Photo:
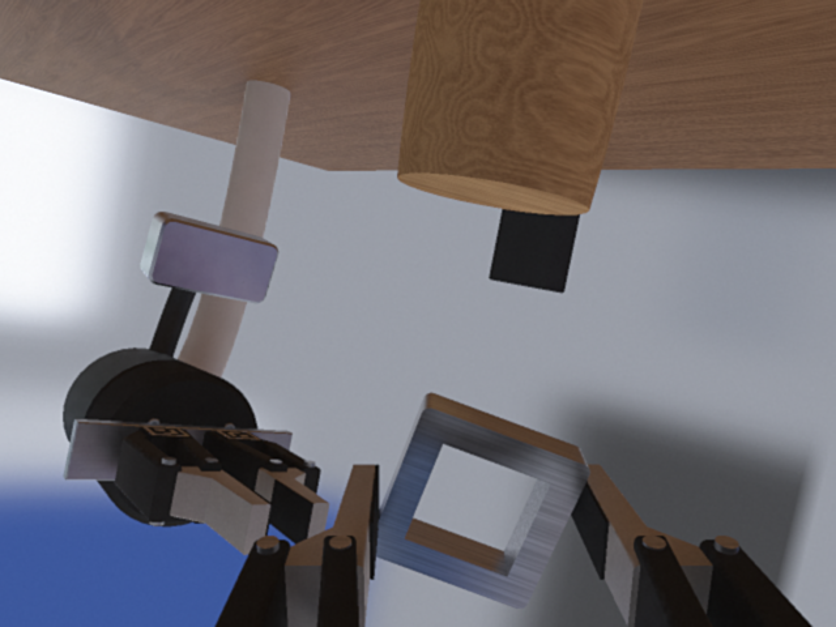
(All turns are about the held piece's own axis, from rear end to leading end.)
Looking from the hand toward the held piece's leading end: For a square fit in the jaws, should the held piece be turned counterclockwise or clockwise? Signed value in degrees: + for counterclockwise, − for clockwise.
20

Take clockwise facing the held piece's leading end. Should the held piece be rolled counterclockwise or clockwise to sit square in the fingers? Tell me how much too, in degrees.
Clockwise, 20°

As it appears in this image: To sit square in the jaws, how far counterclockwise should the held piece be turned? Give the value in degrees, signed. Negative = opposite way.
20

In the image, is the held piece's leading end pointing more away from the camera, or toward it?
Away

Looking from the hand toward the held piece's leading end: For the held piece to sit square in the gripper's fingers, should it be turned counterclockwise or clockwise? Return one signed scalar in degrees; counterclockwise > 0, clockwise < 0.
20
